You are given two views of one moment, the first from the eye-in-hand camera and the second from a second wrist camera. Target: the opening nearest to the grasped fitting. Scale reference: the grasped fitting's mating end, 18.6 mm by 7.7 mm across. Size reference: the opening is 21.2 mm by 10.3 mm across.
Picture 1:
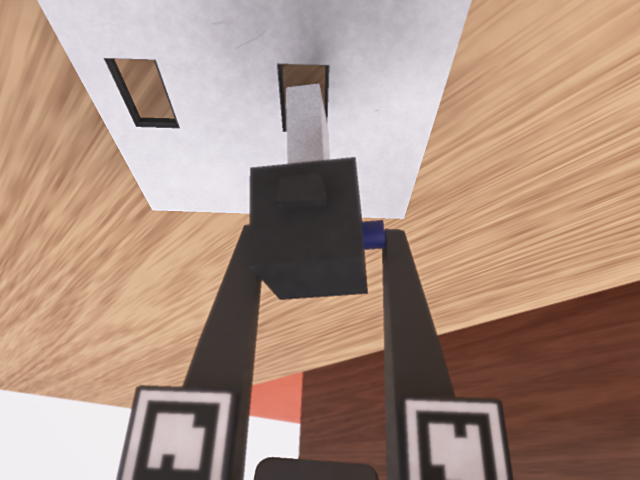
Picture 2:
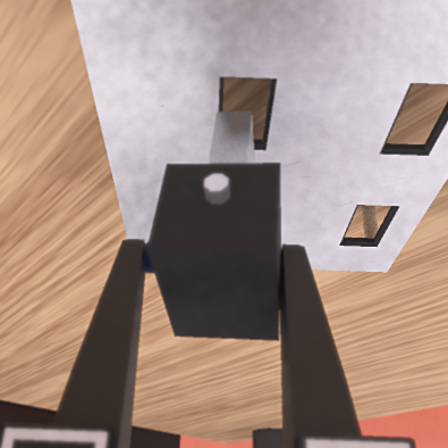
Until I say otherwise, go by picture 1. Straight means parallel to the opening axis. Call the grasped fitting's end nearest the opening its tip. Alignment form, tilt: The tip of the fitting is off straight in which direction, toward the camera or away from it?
The tip is off straight by 8.5° toward the camera.
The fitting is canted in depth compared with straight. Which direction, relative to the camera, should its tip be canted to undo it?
Away from the camera
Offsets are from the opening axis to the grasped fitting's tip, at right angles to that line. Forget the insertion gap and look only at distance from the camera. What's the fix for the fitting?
Move it away from the camera.
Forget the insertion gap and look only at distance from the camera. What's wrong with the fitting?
Too close to the camera.
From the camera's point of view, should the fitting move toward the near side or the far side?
Toward the far side.
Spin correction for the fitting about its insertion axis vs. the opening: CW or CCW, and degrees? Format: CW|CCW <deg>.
CW 7.7
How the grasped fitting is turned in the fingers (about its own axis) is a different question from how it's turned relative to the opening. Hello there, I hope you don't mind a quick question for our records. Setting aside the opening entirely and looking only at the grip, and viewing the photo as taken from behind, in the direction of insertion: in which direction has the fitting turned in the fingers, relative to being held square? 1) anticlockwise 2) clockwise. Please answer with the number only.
1
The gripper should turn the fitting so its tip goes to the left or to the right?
So the tip goes to the right.
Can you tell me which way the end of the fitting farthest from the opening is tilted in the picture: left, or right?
Right
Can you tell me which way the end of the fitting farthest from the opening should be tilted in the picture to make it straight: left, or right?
Left
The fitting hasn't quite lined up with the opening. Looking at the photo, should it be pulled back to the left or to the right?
It should be pulled back to the left.
